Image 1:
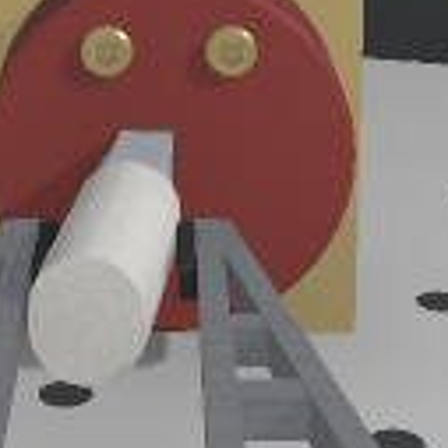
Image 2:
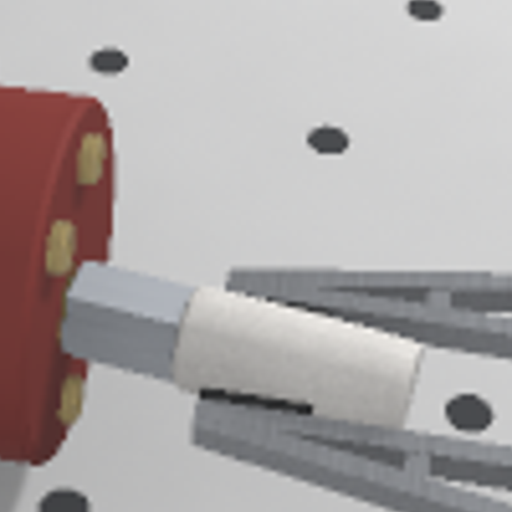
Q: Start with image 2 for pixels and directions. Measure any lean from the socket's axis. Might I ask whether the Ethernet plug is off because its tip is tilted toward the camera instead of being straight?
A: No
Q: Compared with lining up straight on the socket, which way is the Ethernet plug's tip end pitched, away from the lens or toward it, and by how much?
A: Away from the lens, 5°
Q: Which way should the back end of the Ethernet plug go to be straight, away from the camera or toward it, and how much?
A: Away from the camera, 5 degrees.
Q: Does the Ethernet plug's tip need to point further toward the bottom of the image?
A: Yes
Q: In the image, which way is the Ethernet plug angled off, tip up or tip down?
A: Tip up
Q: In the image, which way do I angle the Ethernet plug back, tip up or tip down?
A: Tip down
